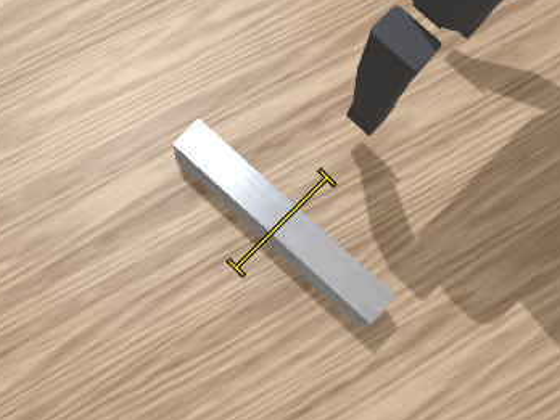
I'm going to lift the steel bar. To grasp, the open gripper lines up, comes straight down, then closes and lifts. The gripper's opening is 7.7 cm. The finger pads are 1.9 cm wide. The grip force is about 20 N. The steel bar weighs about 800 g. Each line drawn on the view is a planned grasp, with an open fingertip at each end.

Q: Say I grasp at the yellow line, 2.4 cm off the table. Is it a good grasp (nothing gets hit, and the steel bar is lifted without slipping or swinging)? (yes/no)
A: yes
